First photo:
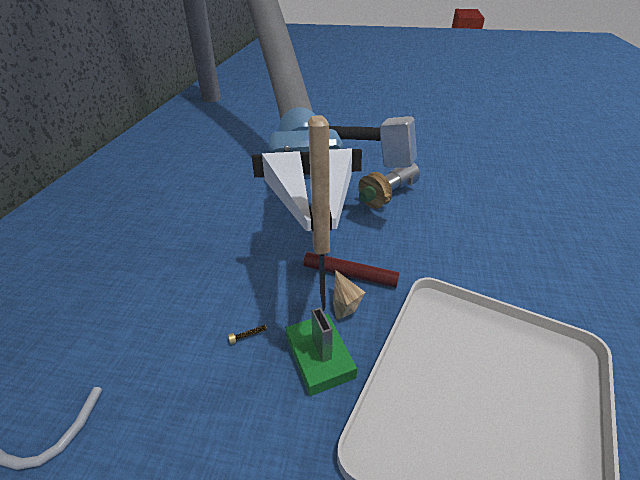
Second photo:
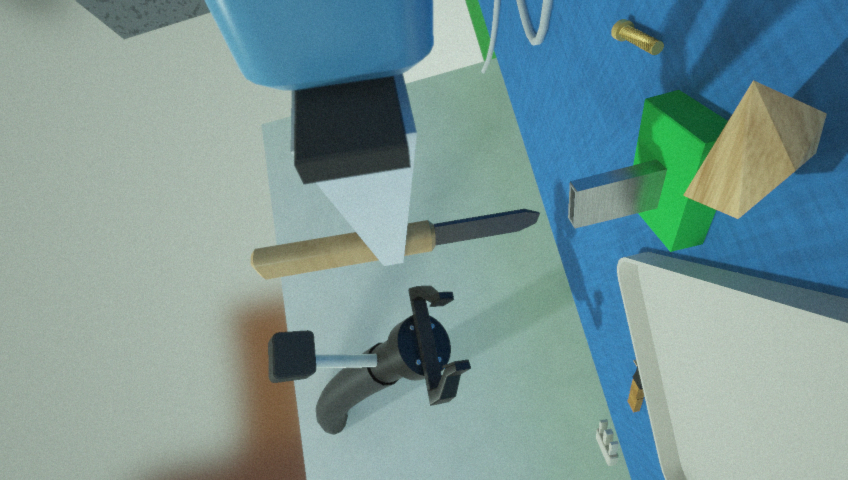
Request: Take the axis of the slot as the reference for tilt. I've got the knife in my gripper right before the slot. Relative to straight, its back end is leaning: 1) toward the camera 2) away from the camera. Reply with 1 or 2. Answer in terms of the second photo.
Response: 1
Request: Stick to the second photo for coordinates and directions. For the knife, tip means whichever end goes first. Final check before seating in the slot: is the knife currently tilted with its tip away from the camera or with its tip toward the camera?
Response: It is tilted with its tip 8° away from the camera.
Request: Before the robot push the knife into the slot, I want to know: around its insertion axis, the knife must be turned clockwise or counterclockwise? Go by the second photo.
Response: Counterclockwise
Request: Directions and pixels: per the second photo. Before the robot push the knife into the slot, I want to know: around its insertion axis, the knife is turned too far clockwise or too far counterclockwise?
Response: Too far clockwise
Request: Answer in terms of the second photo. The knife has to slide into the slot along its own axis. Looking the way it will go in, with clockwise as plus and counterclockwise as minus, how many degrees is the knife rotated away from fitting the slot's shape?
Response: +16°
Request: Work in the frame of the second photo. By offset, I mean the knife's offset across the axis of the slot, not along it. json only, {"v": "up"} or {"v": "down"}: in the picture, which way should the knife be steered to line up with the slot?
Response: {"v": "up"}
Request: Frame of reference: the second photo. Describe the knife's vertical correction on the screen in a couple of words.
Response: Move it up
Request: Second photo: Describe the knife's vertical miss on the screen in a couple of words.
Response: Too far down
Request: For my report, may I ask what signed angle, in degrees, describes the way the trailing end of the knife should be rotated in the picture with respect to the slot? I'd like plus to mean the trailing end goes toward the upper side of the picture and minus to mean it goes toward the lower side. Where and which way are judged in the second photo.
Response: -4°
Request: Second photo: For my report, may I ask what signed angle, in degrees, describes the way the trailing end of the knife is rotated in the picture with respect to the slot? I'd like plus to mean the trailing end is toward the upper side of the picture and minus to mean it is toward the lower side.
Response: +4°
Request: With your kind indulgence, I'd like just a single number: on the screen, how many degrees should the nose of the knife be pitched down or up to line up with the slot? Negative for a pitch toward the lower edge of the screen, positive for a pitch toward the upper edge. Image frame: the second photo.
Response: +4°
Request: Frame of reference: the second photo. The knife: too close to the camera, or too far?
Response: Too far
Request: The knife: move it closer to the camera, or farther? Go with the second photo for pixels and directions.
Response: Closer
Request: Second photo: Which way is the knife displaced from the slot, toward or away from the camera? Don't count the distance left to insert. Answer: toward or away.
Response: away
